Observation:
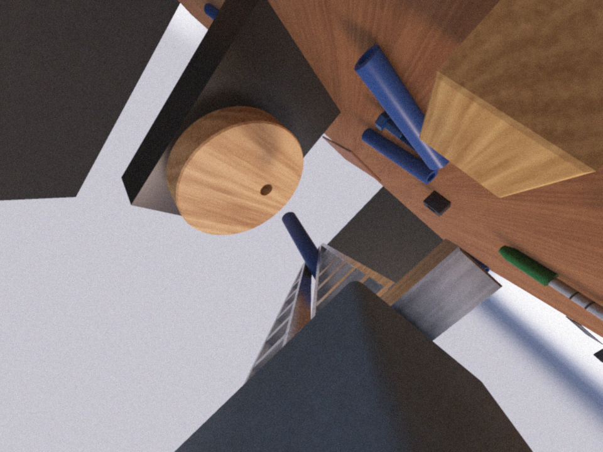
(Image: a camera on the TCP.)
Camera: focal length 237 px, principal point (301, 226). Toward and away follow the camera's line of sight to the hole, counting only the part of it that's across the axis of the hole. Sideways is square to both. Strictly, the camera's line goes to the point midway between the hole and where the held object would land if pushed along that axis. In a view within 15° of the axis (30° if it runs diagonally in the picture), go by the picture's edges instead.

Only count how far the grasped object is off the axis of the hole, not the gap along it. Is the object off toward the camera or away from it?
toward

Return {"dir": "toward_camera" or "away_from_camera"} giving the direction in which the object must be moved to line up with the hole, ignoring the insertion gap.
{"dir": "away_from_camera"}

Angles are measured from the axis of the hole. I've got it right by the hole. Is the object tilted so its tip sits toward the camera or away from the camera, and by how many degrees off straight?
Tip away from the camera, 15°

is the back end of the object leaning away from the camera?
no

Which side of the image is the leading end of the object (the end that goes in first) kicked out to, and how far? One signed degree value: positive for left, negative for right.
-6°

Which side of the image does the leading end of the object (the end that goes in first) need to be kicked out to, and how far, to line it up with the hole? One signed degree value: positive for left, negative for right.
6°

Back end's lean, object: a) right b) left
b
